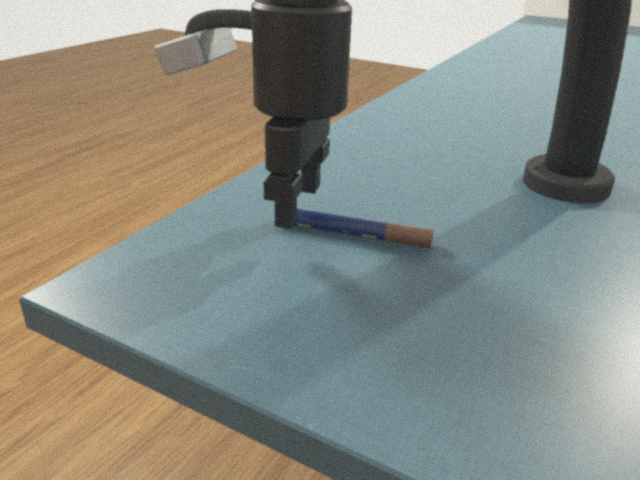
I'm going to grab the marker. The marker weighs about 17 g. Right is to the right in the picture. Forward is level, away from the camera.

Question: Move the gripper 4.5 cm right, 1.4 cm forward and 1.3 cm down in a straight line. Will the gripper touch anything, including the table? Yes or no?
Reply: No
